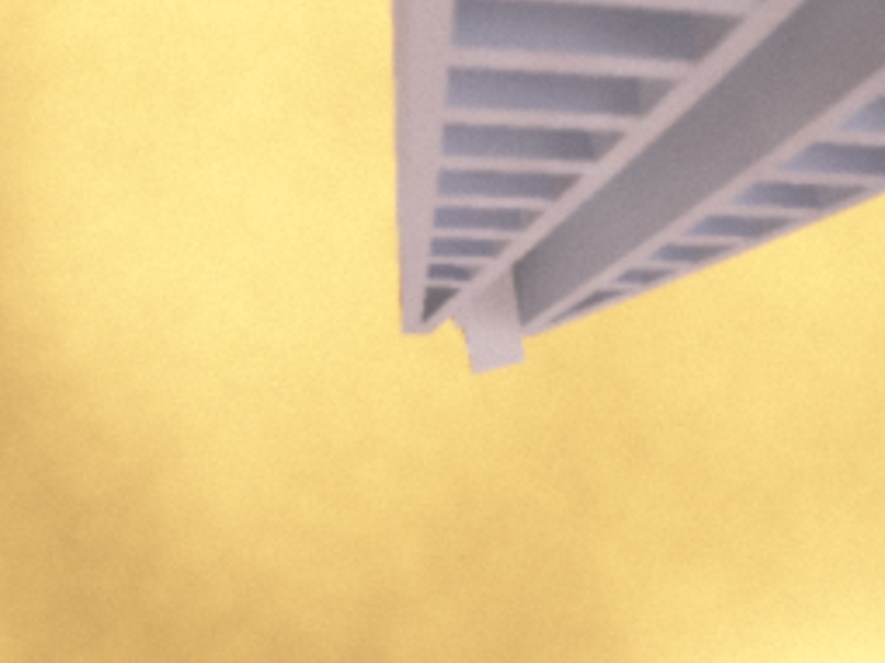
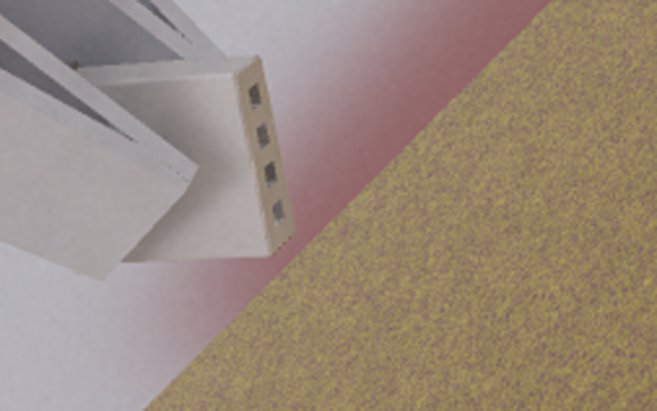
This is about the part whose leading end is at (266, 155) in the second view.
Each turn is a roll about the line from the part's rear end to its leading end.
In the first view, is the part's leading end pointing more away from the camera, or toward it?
Away
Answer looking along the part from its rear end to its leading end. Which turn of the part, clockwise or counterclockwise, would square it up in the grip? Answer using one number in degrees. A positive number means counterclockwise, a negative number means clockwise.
-18
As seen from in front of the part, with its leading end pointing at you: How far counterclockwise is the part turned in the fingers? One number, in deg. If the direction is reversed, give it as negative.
-18
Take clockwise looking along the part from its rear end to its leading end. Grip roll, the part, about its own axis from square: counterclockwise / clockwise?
Counterclockwise
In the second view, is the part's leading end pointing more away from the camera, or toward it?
Toward
